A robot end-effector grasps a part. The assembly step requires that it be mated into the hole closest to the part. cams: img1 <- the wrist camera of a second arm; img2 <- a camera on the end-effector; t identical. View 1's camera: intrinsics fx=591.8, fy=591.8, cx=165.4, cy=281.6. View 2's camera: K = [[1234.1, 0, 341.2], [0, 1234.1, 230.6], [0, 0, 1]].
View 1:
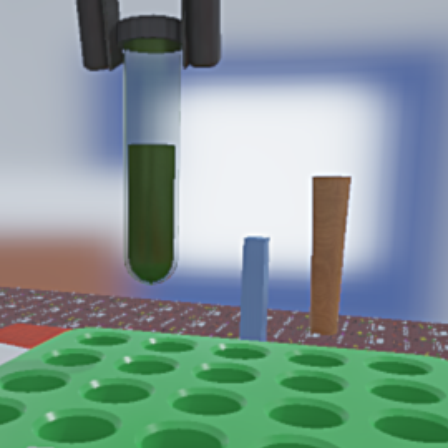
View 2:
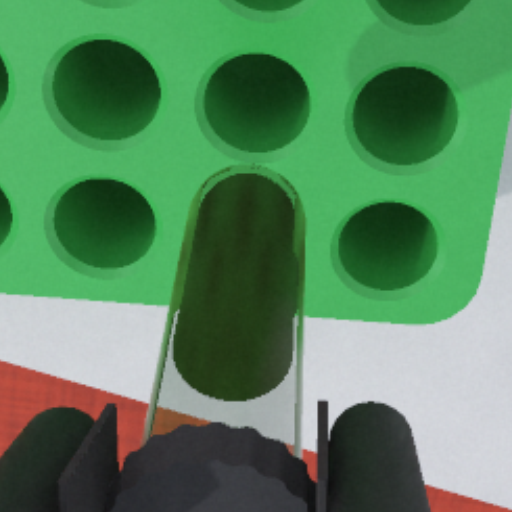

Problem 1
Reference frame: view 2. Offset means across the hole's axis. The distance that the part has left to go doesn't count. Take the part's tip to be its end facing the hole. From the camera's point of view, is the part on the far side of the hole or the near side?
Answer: The far side
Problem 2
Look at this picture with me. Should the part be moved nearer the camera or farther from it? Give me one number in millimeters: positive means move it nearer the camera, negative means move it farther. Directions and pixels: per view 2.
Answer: +5.1 mm
